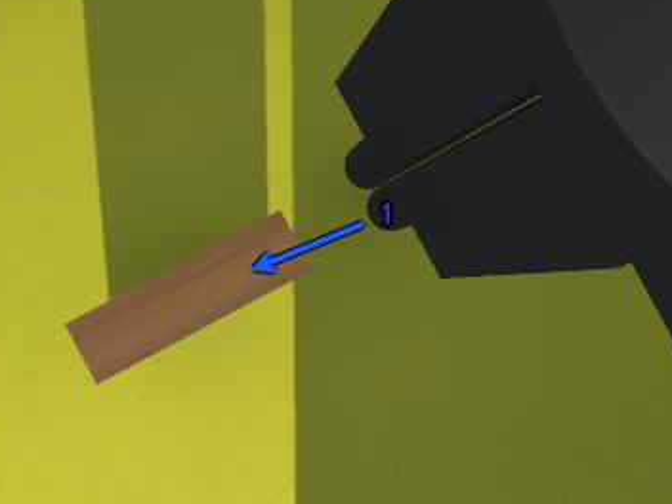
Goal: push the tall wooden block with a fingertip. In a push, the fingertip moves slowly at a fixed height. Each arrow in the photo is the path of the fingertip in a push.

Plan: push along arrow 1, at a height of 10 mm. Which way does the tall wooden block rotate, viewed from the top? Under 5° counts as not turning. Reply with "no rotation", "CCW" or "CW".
no rotation

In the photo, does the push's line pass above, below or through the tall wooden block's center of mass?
Through it

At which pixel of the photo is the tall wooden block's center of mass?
(189, 296)

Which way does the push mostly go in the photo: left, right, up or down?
left
